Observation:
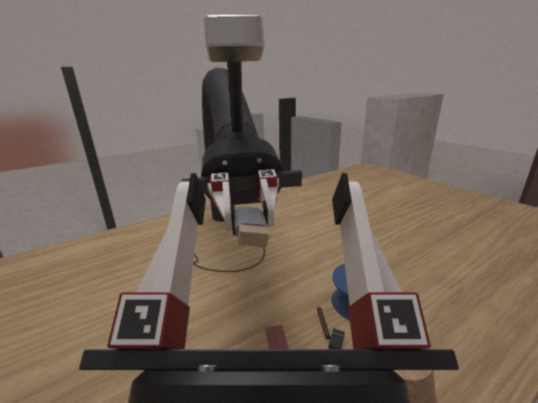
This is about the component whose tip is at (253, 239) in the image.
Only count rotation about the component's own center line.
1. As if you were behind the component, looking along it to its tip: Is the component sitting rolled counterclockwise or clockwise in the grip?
Counterclockwise
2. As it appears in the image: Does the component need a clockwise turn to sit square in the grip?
No
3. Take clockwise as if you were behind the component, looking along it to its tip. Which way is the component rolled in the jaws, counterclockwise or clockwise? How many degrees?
11.4° counterclockwise
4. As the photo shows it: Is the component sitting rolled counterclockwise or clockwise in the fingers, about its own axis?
Clockwise
